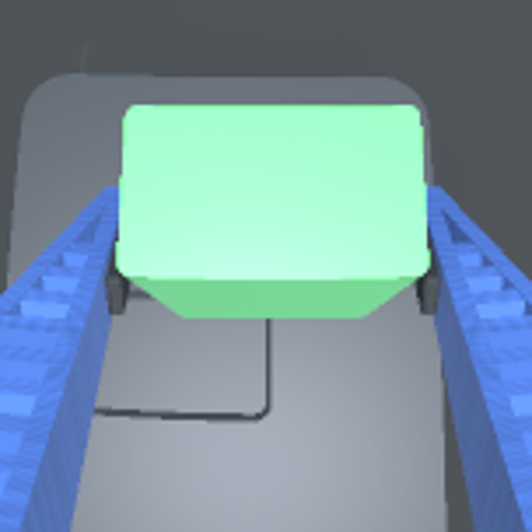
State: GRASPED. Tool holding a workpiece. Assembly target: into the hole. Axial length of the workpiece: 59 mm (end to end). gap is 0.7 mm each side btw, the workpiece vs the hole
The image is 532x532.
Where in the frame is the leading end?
(272, 265)

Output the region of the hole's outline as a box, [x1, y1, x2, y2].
[63, 291, 265, 415]

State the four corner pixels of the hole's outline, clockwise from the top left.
(68, 291), (265, 298), (265, 415), (63, 406)

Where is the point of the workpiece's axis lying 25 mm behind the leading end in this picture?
(272, 242)

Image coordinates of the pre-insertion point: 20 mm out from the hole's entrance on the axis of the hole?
(147, 350)

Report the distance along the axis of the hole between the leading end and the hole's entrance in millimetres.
Hard to tell when looking along the axis: about 0 to 8 mm. A side view would help.

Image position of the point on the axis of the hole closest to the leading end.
(164, 354)

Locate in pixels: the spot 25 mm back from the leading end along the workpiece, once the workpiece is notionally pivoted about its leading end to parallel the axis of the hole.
(272, 242)

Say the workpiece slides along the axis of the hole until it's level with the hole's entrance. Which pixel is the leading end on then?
(272, 265)

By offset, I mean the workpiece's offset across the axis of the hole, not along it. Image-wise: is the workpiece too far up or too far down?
Too far up

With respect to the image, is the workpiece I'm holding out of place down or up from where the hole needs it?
up
